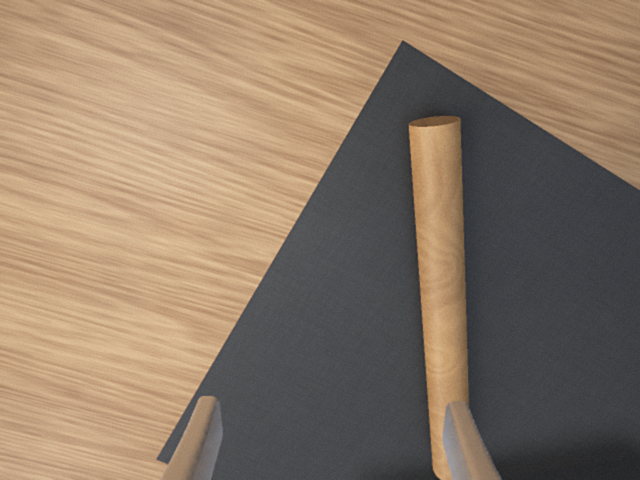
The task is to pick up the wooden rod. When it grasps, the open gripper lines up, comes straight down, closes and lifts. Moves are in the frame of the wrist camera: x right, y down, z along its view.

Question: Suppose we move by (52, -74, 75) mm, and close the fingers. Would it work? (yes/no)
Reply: no
